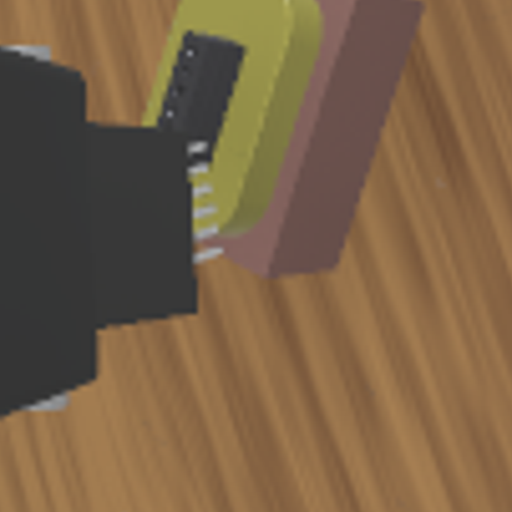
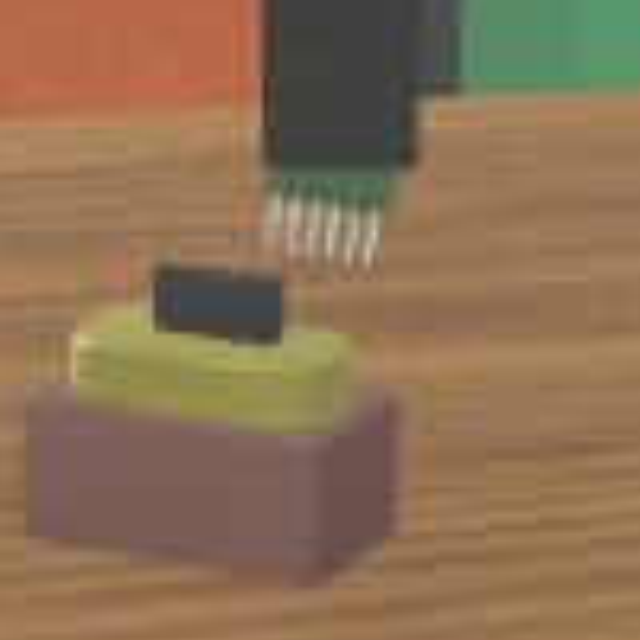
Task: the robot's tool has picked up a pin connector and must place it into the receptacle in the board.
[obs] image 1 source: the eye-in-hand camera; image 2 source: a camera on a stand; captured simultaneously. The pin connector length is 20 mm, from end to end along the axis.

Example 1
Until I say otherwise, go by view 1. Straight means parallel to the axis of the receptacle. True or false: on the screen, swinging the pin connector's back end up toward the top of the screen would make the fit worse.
False
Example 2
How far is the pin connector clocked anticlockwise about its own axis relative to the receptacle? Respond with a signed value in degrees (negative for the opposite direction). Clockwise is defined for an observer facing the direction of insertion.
25
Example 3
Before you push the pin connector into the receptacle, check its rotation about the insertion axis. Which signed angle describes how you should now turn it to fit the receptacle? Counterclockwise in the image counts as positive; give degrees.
-25°
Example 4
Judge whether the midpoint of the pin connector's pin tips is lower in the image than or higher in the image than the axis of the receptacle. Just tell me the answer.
lower
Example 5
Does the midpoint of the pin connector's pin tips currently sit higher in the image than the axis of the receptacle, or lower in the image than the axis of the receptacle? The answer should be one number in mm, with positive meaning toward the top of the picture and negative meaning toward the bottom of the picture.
-12
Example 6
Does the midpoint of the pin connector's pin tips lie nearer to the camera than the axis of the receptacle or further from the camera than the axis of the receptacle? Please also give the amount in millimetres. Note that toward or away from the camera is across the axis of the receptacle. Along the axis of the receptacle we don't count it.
nearer, 7 mm
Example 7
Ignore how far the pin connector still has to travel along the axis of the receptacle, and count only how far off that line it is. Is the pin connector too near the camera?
Yes
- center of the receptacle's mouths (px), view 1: (177, 99)
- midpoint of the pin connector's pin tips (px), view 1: (210, 198)
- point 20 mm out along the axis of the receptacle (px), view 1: (65, 88)
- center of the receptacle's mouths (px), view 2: (219, 273)
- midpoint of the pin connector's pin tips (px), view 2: (318, 252)
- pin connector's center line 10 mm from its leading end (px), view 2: (332, 180)
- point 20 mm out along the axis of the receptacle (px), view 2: (220, 121)
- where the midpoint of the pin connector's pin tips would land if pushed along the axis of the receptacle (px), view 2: (317, 262)
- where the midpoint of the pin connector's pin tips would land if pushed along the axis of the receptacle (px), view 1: (217, 198)
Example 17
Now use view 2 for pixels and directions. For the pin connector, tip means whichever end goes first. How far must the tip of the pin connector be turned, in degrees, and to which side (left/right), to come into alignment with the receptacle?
10 degrees, right
